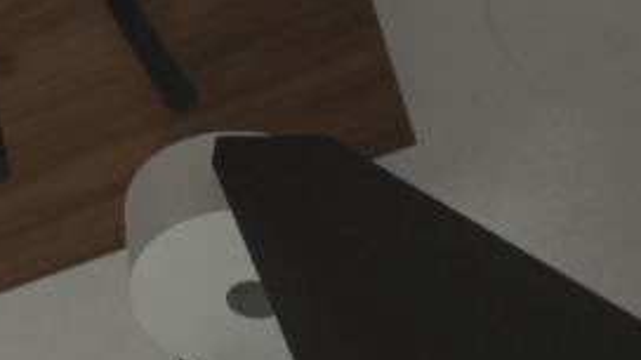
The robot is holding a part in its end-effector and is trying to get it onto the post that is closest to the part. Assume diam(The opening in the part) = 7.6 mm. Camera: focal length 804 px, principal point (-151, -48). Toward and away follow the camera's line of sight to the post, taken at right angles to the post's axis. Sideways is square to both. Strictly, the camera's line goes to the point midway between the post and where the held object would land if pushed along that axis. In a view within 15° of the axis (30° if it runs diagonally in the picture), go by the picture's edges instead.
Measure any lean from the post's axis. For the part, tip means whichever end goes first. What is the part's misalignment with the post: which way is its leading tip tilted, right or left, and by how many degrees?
Right, 13 degrees
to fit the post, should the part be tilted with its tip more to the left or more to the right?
left
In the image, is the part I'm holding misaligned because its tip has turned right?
Yes
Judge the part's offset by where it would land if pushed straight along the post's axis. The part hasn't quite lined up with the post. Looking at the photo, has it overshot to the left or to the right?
It has overshot to the left.
